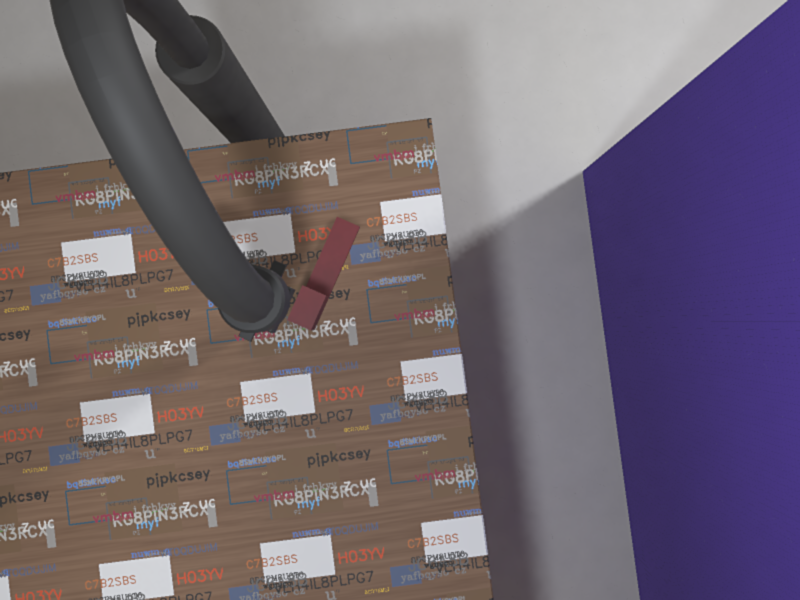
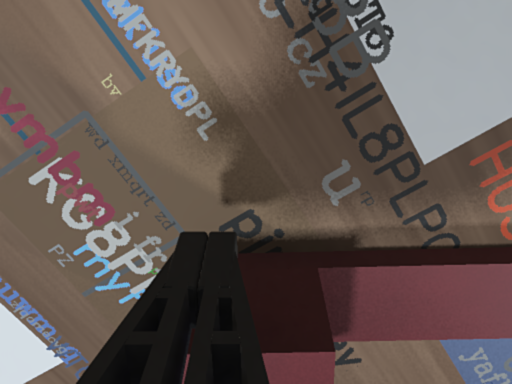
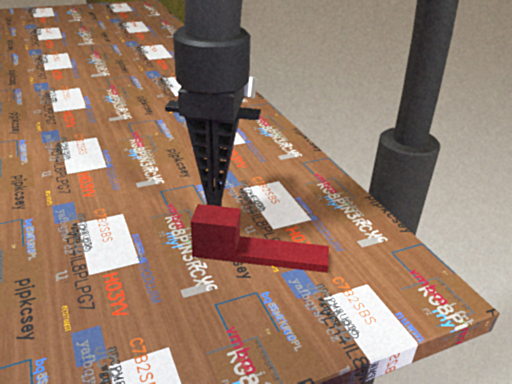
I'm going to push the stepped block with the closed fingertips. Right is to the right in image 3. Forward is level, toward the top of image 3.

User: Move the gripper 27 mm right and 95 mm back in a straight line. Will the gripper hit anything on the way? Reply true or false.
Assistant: true
